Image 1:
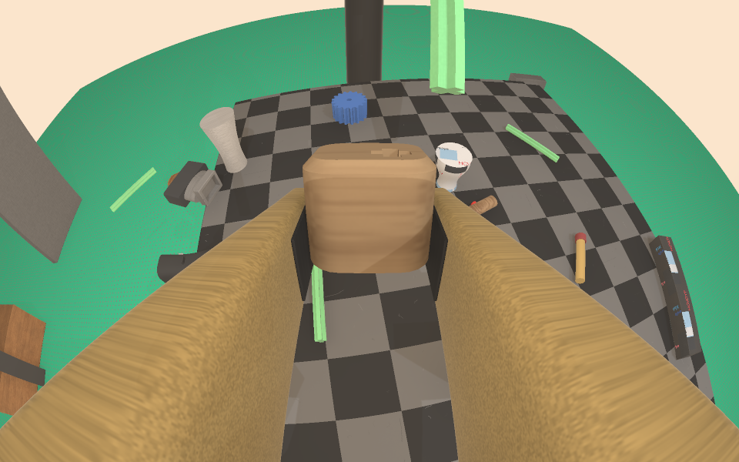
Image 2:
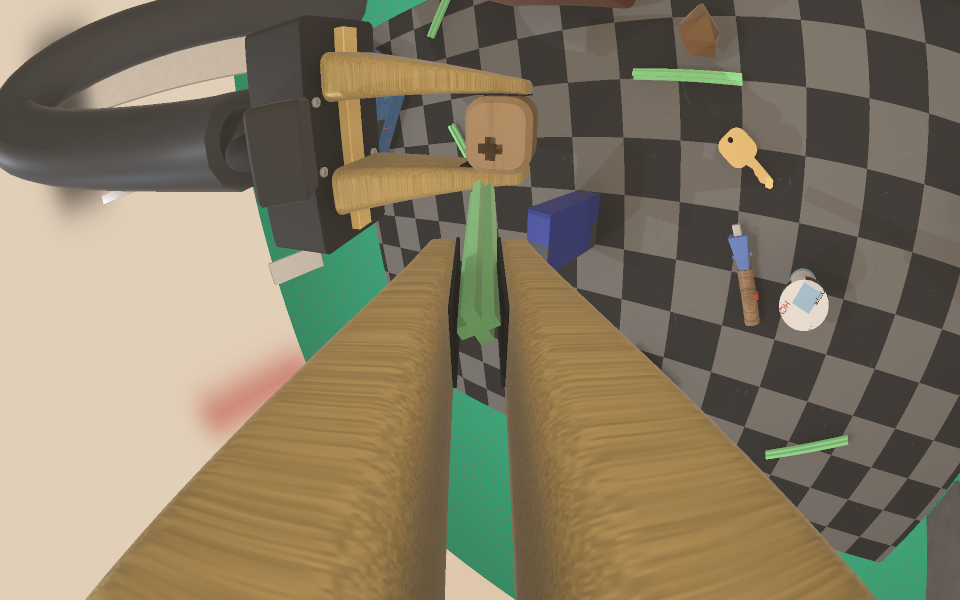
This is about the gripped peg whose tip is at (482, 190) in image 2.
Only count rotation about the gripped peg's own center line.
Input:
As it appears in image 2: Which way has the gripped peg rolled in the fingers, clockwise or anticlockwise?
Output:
Anticlockwise

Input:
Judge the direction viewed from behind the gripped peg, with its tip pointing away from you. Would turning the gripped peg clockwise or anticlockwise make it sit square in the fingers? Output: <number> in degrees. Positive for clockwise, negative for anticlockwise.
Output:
27

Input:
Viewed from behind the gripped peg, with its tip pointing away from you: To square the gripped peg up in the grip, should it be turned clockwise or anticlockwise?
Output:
Clockwise

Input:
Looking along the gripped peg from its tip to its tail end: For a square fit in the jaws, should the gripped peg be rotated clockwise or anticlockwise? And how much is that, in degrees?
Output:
27° anticlockwise
